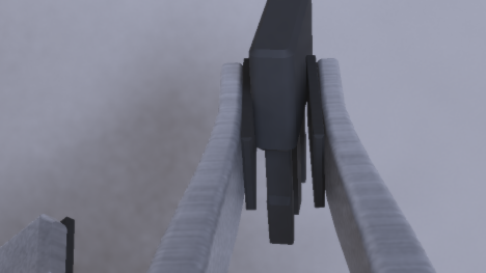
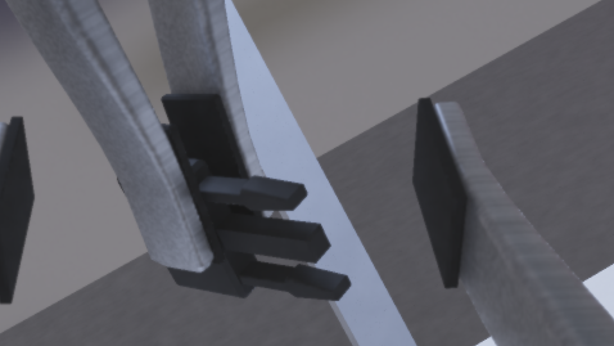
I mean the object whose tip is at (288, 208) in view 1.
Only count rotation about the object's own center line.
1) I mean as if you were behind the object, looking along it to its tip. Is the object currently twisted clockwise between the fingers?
yes

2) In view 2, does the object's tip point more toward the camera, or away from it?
toward

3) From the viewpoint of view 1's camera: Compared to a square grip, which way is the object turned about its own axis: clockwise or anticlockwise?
clockwise
